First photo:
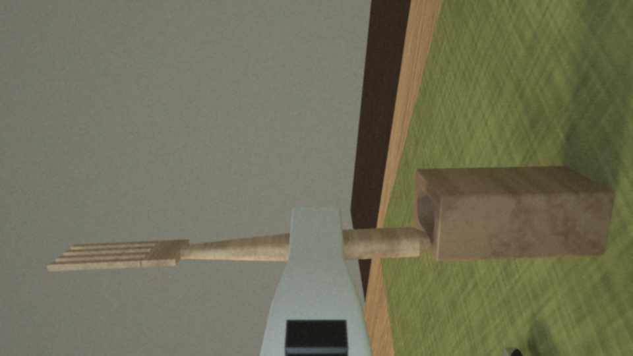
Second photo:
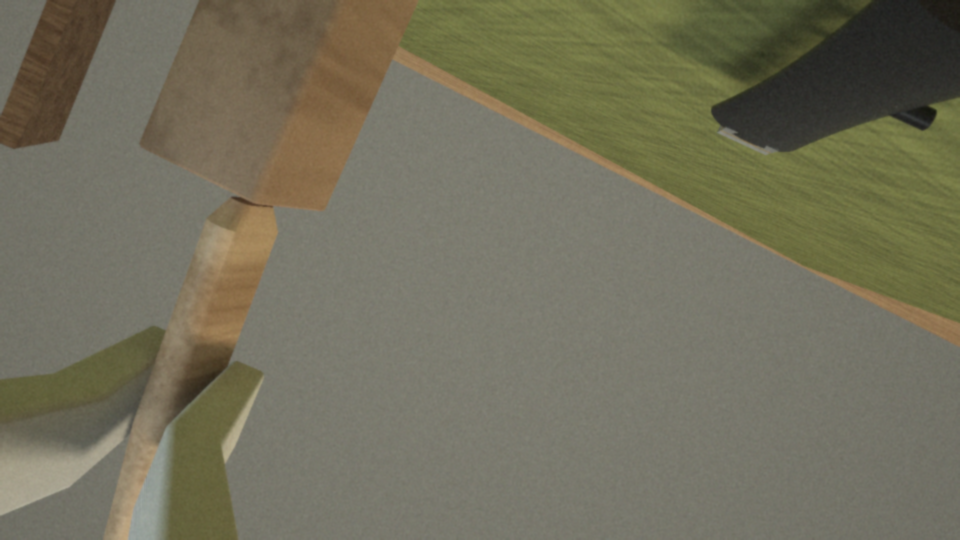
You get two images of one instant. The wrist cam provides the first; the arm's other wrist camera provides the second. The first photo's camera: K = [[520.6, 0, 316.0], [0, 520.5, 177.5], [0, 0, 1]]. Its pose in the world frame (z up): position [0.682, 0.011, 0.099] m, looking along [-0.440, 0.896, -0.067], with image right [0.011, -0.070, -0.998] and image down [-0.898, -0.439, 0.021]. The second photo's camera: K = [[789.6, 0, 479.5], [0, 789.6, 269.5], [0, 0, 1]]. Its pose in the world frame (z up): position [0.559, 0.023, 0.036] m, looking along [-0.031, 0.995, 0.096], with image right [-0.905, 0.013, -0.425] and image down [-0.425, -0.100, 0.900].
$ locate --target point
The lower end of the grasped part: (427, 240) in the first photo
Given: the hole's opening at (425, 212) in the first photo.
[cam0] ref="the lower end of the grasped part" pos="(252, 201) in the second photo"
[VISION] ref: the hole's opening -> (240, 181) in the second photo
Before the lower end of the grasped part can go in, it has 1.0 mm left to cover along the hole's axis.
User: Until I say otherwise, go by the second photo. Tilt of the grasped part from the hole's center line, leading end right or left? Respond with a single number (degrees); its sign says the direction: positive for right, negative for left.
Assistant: -3
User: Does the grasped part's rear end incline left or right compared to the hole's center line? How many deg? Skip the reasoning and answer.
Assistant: right, 3°
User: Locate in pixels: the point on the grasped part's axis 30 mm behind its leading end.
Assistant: (189, 373)
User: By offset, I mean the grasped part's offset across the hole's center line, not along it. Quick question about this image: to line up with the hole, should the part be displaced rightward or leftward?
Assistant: It should be displaced leftward.
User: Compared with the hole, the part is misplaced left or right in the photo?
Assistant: Right
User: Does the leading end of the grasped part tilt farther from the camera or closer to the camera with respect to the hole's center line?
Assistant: closer
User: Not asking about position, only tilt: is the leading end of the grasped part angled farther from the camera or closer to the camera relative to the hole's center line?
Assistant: closer
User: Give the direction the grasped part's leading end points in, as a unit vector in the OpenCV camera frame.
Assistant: [0.38, -0.91, -0.14]
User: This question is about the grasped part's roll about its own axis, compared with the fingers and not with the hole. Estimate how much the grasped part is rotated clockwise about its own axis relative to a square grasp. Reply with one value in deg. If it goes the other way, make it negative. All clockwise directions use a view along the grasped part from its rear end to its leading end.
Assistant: -17
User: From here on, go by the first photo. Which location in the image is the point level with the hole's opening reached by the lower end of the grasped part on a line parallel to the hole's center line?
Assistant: (430, 240)
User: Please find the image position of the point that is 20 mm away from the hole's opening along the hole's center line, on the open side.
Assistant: (364, 213)
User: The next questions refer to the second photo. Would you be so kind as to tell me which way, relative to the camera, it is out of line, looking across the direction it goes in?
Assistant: Toward the camera
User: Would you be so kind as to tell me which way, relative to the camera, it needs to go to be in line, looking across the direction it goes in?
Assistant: Away from the camera
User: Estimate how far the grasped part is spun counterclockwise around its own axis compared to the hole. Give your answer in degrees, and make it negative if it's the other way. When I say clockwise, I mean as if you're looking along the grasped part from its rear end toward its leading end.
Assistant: 6
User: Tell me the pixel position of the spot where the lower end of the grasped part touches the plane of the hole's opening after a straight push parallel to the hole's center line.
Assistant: (255, 196)
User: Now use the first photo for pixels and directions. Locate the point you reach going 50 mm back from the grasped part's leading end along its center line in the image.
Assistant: (268, 247)
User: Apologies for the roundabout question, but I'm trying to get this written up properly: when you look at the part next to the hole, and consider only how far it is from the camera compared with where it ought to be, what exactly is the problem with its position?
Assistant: It's too close to the camera
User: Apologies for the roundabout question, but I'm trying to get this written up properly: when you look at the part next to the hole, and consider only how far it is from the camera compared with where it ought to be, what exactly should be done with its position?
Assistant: Move it farther from the camera
